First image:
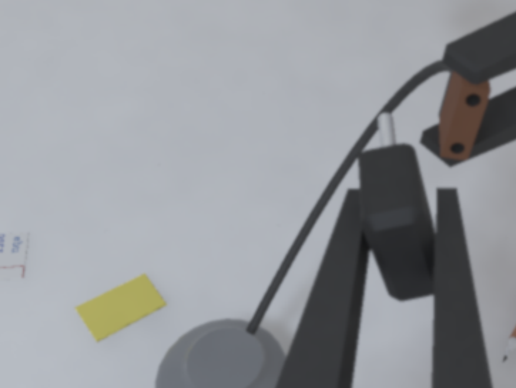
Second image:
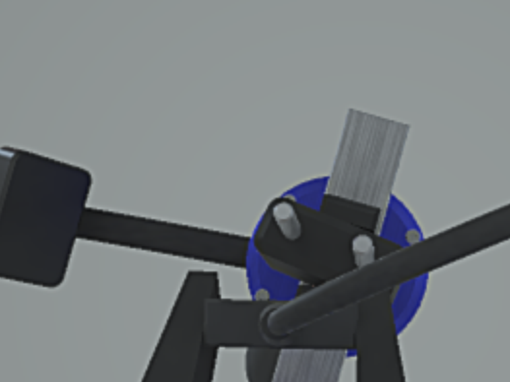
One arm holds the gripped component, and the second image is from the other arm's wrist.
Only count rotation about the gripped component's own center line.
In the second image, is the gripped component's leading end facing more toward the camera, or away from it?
toward
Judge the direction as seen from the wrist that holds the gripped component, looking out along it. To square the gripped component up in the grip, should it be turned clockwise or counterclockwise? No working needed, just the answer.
clockwise
